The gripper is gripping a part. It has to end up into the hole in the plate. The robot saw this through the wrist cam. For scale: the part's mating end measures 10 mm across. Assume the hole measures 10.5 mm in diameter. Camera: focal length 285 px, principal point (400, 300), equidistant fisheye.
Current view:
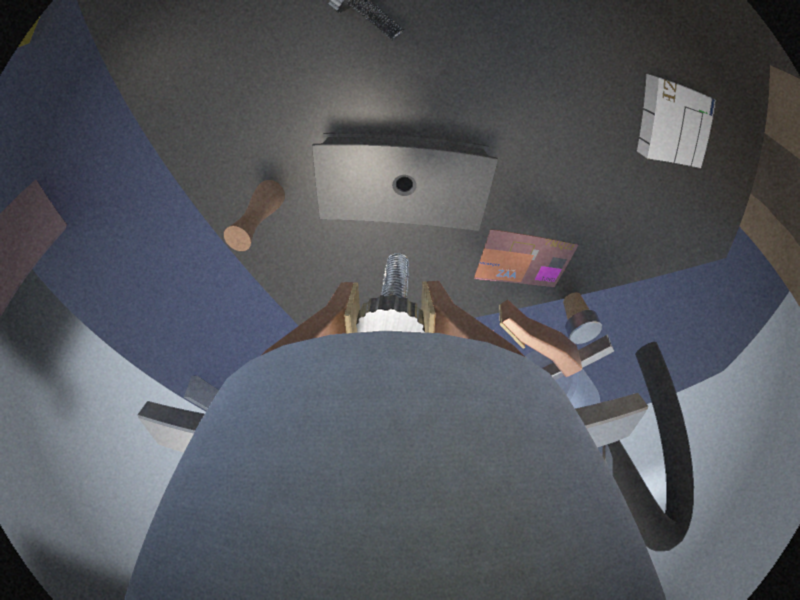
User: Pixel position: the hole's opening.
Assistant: (404, 185)

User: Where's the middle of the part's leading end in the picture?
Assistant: (398, 261)

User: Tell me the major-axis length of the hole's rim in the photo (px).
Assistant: 18

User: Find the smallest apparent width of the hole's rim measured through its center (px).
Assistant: 15

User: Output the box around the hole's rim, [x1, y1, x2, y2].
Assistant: [395, 177, 413, 193]

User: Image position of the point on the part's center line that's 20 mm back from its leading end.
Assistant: (394, 292)

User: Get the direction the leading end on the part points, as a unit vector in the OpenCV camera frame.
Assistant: [0.06, -0.71, 0.70]

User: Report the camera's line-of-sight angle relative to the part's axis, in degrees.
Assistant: 38

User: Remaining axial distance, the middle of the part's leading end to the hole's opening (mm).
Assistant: 61.4 mm

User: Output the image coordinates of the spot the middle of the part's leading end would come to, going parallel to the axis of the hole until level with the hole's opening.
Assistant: (402, 196)

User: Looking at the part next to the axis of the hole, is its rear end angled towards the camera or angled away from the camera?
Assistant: towards

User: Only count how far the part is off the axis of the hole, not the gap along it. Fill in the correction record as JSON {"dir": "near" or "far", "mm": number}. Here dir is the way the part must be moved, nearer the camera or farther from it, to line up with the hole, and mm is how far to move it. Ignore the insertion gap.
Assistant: {"dir": "near", "mm": 7.5}

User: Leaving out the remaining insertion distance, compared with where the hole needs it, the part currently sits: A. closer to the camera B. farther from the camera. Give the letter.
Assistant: B
